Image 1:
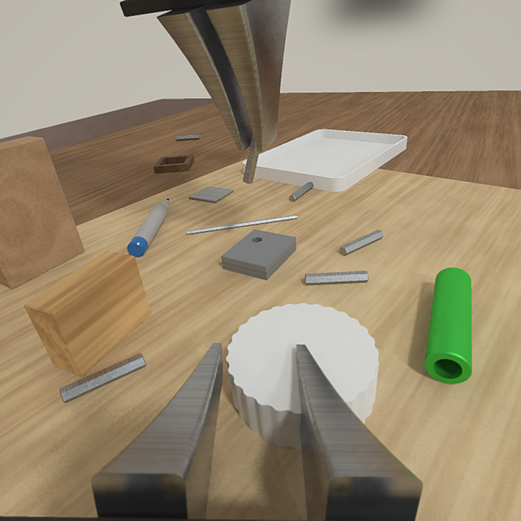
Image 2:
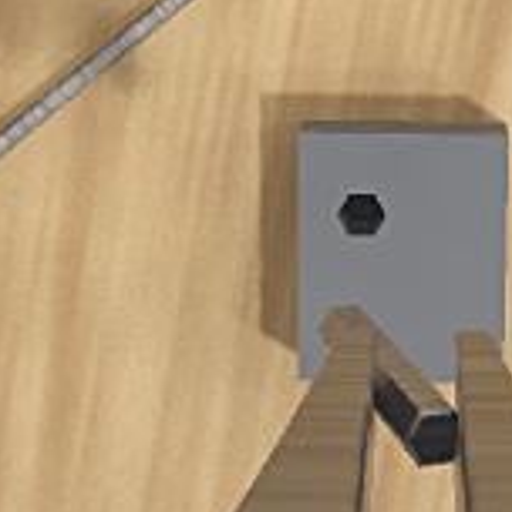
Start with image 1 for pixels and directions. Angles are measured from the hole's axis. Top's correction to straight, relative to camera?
9.3° away from the camera.

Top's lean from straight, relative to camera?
9.3° toward the camera.

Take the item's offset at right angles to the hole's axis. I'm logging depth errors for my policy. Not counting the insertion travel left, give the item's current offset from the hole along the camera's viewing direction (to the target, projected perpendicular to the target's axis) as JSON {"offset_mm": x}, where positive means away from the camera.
{"offset_mm": -2}

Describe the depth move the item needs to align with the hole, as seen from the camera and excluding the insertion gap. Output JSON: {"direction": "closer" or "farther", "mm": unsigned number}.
{"direction": "farther", "mm": 2}

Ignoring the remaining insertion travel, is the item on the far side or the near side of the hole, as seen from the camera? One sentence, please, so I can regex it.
It is on the near side.

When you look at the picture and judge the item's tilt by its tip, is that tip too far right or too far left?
The tip is too far left.

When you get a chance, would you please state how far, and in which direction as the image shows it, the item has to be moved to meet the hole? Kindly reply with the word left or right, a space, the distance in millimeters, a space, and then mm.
right 2 mm

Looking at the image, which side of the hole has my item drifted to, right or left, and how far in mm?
Left, 2 mm
